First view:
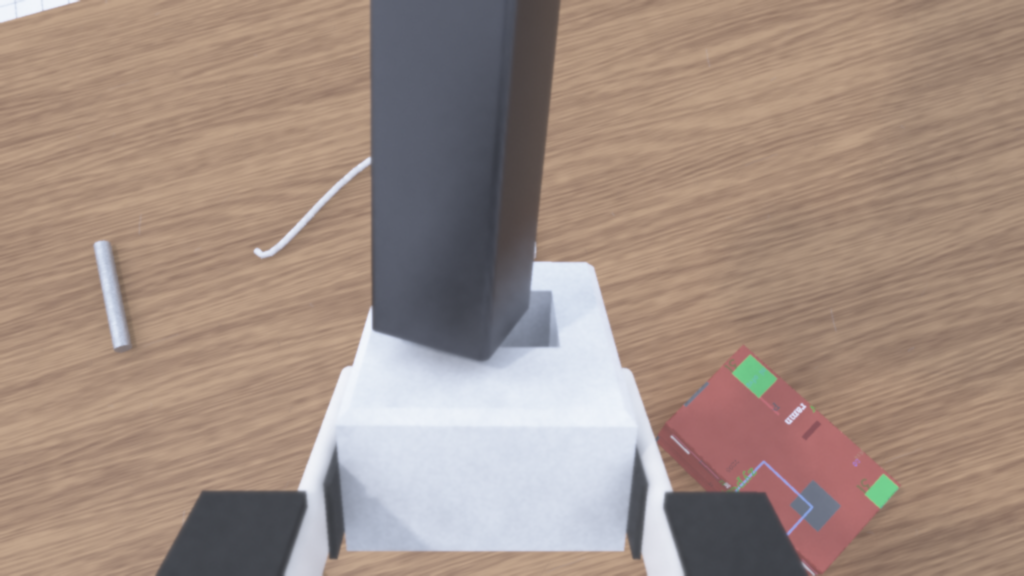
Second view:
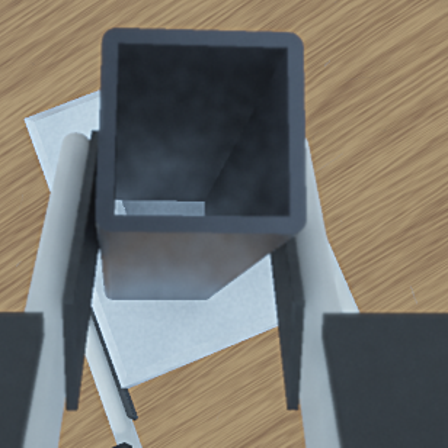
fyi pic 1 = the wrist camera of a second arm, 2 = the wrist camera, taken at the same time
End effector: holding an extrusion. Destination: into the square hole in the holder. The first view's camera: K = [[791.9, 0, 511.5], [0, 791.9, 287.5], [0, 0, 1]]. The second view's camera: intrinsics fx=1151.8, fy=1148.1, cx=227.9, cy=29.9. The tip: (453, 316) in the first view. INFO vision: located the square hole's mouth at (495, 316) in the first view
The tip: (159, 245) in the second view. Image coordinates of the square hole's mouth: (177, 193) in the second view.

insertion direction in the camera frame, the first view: [-0.02, 0.90, 0.44]
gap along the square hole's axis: 4.6 mm
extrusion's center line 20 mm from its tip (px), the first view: (459, 202)
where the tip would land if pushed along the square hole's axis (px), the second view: (160, 248)
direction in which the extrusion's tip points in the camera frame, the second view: [-0.10, 0.28, 0.95]
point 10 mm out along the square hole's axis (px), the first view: (496, 264)
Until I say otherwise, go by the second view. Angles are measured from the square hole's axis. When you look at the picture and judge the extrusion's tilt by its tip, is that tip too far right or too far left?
The tip is too far left.
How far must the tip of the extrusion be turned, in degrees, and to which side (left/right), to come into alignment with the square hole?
4 degrees, right
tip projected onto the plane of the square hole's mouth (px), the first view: (453, 341)
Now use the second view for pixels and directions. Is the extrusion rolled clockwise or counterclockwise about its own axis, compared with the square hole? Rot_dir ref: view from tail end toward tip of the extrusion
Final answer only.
clockwise
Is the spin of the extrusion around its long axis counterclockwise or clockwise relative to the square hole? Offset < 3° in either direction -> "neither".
clockwise
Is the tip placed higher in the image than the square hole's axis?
no
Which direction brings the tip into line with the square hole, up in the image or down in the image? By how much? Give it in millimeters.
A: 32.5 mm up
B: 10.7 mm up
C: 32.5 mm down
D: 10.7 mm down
B
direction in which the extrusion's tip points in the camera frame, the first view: [-0.08, 0.88, 0.47]
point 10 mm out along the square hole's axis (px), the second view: (176, 184)
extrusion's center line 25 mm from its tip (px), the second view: (165, 230)
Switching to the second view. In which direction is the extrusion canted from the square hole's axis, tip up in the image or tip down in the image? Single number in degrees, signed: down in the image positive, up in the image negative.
-1
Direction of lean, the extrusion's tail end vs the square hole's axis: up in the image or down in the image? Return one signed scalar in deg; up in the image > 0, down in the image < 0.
-1
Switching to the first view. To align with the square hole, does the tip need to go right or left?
right
